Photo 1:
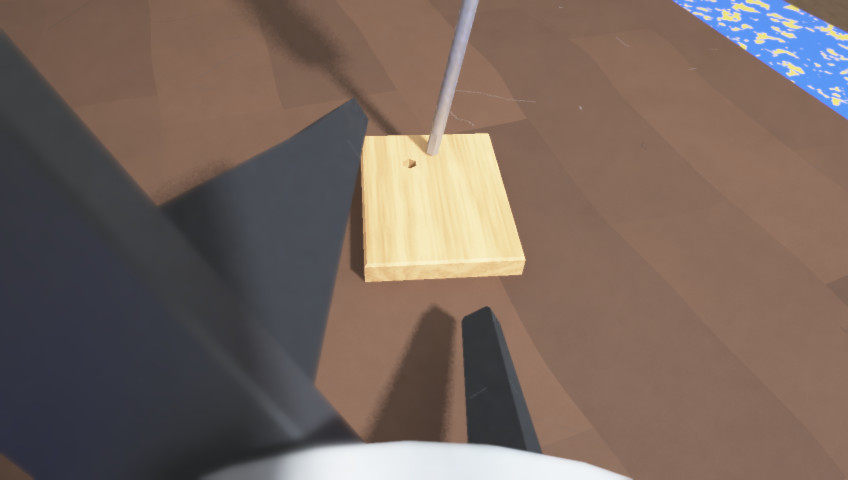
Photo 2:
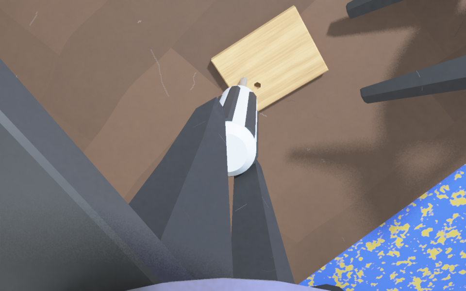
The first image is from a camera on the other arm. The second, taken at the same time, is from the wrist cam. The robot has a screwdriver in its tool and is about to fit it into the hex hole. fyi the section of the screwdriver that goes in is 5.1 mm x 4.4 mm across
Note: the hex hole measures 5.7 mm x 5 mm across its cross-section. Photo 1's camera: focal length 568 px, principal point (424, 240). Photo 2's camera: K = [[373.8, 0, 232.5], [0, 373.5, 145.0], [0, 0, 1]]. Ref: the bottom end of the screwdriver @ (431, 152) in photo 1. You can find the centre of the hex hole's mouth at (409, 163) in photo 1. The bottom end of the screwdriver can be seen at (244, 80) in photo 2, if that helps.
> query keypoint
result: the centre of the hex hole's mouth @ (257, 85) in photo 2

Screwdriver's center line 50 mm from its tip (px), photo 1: (462, 29)
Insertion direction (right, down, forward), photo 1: [-0.04, 0.69, 0.72]
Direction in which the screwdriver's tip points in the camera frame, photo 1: [-0.19, 0.68, 0.71]
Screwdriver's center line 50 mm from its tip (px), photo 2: (240, 93)
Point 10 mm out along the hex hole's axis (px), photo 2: (258, 89)
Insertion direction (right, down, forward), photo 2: [-0.01, -0.45, 0.89]
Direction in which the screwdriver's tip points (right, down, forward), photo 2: [0.07, -0.33, 0.94]
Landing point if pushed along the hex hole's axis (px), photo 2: (243, 79)
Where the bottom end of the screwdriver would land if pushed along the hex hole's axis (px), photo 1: (431, 153)

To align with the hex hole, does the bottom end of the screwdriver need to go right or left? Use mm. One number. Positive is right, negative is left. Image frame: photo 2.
9.0

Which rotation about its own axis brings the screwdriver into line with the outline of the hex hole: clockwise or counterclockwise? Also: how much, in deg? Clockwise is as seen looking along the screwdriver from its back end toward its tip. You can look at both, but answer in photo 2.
Counterclockwise, 2°

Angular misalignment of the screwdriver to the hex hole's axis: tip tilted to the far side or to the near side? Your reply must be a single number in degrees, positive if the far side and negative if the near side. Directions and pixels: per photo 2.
8

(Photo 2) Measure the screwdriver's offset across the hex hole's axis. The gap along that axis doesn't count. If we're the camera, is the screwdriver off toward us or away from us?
toward us

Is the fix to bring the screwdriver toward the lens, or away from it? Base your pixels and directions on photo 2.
Away from the lens, 6.1 mm.

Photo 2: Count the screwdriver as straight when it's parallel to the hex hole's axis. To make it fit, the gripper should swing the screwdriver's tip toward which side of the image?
Left

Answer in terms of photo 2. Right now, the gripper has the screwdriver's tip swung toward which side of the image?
Right

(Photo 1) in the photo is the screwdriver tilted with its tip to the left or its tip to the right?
left
